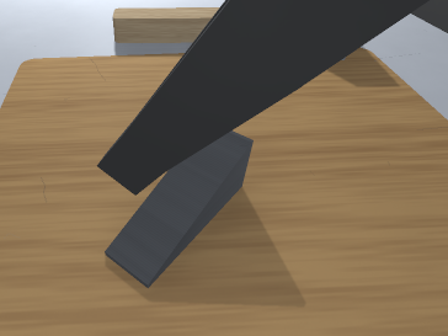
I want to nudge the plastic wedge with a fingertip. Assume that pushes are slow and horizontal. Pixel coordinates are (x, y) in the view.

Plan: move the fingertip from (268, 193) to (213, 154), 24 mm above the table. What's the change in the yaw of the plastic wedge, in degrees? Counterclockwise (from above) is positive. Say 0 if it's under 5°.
26
